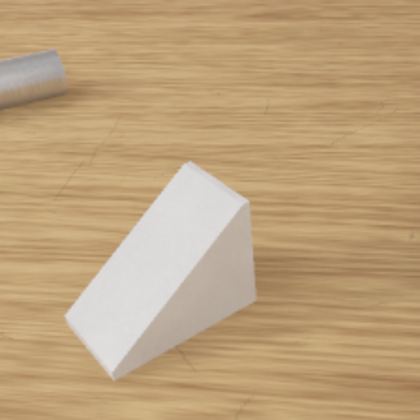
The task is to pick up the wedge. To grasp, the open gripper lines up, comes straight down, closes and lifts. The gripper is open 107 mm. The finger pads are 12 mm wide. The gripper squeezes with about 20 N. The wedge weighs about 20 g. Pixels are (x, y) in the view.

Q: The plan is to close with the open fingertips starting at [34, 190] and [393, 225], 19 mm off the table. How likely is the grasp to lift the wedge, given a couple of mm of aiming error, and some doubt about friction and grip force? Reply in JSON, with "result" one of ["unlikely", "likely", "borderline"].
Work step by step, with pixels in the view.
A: Way in: clear.
The fingers overlap it by 14 mm from their tips.
They meet a corner or a slope.
That's too steep for friction to hold.
Answer: {"result": "unlikely"}
